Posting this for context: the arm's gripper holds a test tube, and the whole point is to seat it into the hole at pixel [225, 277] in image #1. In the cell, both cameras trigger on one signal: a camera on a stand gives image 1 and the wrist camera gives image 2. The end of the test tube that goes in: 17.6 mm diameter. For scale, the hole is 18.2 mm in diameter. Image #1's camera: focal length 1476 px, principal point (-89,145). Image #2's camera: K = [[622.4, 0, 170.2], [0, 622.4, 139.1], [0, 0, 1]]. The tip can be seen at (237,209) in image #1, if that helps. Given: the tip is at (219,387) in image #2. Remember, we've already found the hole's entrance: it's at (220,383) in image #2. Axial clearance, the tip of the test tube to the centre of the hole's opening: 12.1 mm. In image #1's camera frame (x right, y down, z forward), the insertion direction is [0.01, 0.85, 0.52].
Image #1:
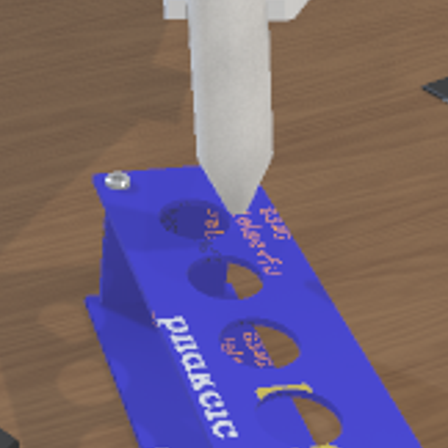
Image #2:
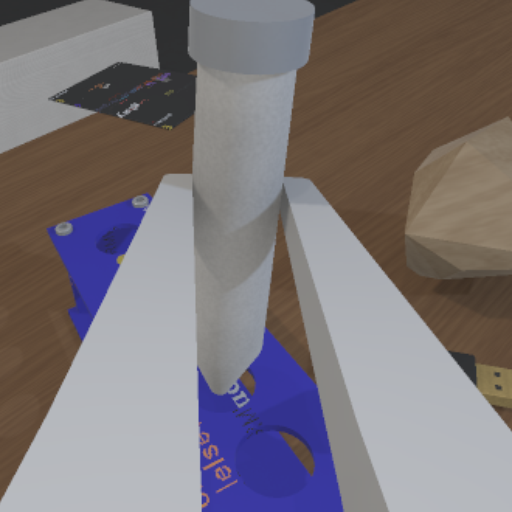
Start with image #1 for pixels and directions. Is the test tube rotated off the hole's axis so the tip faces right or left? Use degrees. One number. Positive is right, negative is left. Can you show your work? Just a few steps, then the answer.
Tip at (237,209)
50 mm back along its center line: (228,25)
If it were straight, that would be at (260,26)
The difference has a component of 32.3 px left
At about 4.55 px/mm, that's 32.3 / 4.55 = 7.1 mm
Its top leans asin(7.1 / 50) = 8° that way, so its tip points right
=> 8

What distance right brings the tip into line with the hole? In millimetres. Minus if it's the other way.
-0.9

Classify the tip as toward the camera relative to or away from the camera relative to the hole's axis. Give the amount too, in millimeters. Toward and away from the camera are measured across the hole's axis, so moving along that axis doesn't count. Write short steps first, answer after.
Image #1: tip at (237,209), hole at (225,277)
Image #2: tip at (219,387), hole at (220,383)
Let g be the gap along the axis, d the offset away from image #1's camera, and s the offset to the right in image #1
s ≈ 0.9 mm
In image #1 it looks 16.5 mm out along the axis: 0.81 g + 0.59 d = 16.5
In image #2 it looks -0.9 mm out along the axis: 0.65 g - 0.76 d - 0.03 s = -0.9
Solving: g = 12.0 mm, d = 11.4 mm
=> Away, 11.4 mm
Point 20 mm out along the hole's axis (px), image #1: (233,208)
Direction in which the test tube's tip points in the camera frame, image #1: [0.15, 0.86, 0.49]
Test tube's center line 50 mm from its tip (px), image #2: (234,211)
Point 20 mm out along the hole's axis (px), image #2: (214,326)
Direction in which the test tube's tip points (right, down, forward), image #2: [-0.02, 0.89, 0.46]
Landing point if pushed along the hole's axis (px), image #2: (223,421)
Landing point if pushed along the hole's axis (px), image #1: (232,250)

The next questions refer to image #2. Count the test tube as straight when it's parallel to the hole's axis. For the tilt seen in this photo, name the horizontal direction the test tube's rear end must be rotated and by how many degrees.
Left, 8°

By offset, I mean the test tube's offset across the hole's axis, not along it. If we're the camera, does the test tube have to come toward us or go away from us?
away from us

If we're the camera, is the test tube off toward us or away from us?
toward us
